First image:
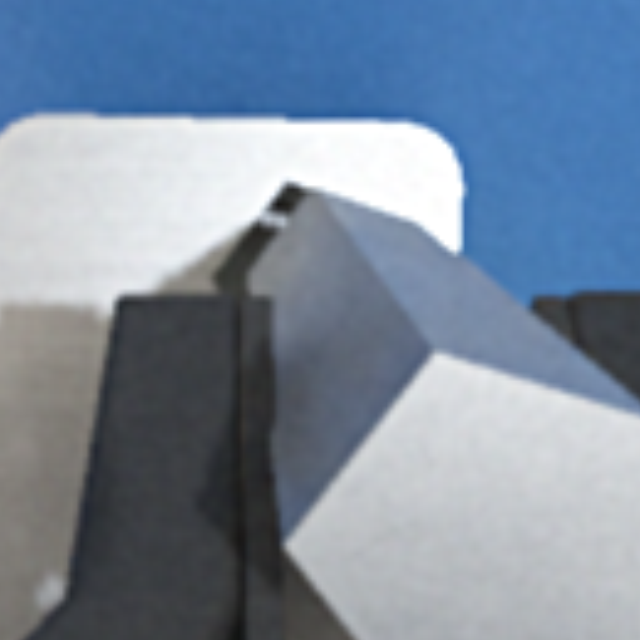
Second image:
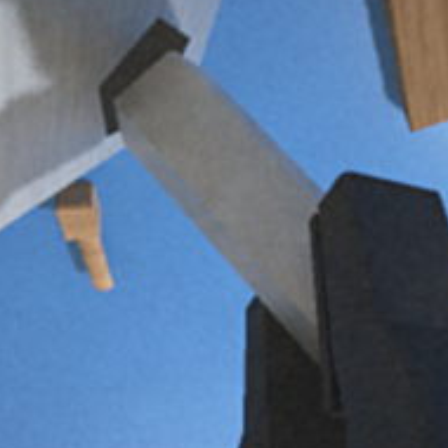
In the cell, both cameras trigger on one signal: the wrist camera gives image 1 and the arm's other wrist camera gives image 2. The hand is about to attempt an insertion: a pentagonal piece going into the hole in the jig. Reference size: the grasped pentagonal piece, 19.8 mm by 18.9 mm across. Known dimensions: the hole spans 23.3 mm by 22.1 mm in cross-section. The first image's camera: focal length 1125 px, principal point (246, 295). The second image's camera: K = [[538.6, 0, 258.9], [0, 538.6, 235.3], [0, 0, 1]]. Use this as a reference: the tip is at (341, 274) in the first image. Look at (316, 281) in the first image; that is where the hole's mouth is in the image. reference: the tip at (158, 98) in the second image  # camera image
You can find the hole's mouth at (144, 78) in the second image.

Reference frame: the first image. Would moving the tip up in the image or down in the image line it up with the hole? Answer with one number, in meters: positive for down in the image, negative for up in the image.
0.001
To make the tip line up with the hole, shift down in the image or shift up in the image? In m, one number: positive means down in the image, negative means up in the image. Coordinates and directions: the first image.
0.001
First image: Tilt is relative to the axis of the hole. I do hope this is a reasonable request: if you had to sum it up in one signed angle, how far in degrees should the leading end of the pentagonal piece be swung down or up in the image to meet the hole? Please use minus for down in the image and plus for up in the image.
-12°
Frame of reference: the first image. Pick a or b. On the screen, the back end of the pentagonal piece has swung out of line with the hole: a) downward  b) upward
a
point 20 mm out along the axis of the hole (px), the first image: (334, 279)
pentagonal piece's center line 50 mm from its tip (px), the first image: (420, 415)
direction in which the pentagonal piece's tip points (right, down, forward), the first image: [-0.02, -0.21, 0.98]
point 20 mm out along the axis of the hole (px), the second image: (236, 148)
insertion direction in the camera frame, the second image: [-0.78, -0.61, 0.10]
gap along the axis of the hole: 0.003 m
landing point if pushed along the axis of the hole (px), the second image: (145, 87)
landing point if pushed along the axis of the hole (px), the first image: (338, 274)
